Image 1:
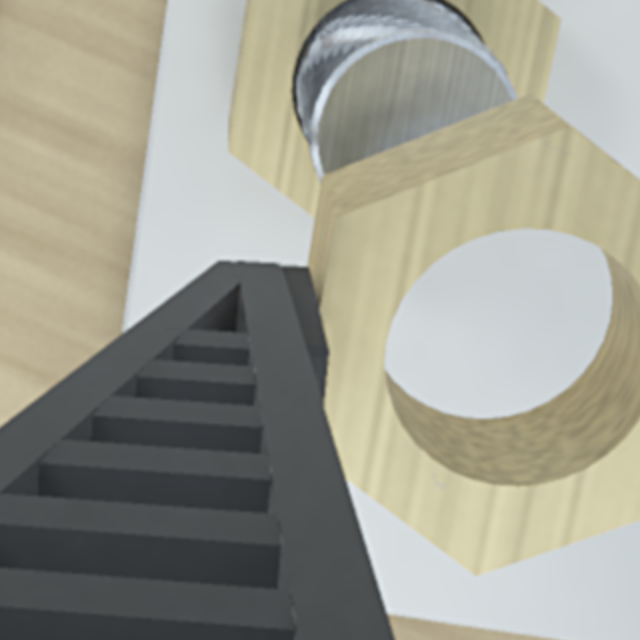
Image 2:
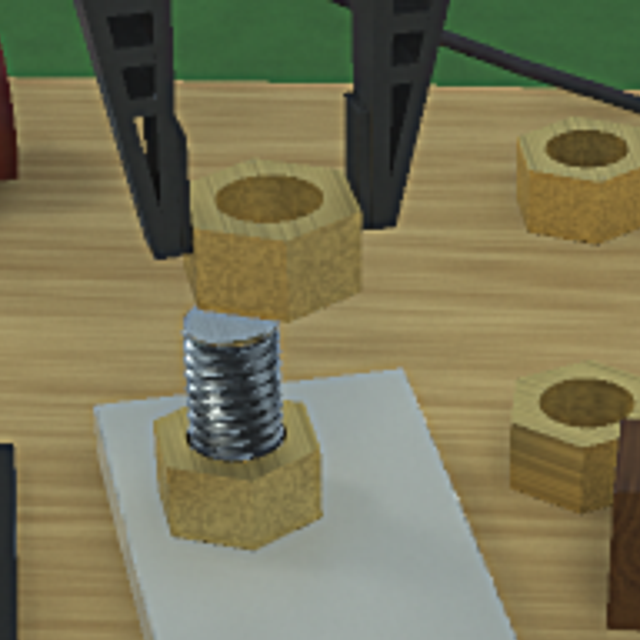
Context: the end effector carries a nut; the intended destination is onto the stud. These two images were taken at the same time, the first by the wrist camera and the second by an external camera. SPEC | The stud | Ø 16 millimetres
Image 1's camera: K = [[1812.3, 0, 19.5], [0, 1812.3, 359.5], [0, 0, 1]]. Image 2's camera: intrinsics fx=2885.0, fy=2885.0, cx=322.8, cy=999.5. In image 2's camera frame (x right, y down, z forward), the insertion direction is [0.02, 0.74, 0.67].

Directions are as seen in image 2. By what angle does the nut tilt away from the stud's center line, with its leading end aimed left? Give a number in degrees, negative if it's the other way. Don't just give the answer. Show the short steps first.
Leading end at [271, 280]
10 mm back along its center line: [269, 220]
If it were straight, that would be at [269, 221]
The difference has a component of 0.4 px right
At about 6.51 px/mm, that's 0.4 / 6.51 = 0.1 mm
Its rear end leans asin(0.1 / 10) = 1° that way, so its leading end points left
Final answer: 1
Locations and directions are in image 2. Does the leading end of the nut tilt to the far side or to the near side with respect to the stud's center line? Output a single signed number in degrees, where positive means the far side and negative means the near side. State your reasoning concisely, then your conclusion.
Leading end at [271, 280]
10 mm back along its center line: [269, 220]
If it were straight, that would be at [269, 221]
The difference has a component of 0.8 px to the far side
At about 3.06 px/mm, that's 0.8 / 3.06 = 0.3 mm
Its rear end leans asin(0.3 / 10) = 2° that way, so its leading end points to the near side
Final answer: -2
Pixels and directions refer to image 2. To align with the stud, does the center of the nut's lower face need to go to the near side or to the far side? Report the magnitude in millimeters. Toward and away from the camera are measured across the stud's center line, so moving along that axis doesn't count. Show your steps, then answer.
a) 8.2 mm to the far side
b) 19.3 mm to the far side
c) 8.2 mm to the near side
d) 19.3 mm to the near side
Image 2: leading end at [271, 280], stud at [230, 318]
Image 1: leading end at [488, 303], stud at [416, 136]
Let g be the gap along the axis, d the offset away from image 2's camera, and s the offset to the right in image 2
s ≈ 6.8 mm
In image 2 it looks 5.4 mm out along the axis: 0.88 g + 0.48 d = 5.4
In image 1 it looks 12.6 mm out along the axis: 0.22 g - 0.69 d + 0.68 s = 12.6
Solving: g = 10.6 mm, d = -8.2 mm
Final answer: a
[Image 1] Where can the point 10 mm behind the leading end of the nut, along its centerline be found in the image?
[511, 344]
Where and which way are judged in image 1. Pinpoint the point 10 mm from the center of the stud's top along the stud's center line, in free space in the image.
[431, 165]
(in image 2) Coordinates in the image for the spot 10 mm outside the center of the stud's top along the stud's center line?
[227, 261]
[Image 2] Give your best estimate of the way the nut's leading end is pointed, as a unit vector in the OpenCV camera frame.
[0.02, 0.76, 0.65]
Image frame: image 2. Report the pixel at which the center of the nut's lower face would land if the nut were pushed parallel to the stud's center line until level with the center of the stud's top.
[274, 341]
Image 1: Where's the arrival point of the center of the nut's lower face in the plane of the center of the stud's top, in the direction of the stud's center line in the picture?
[468, 263]
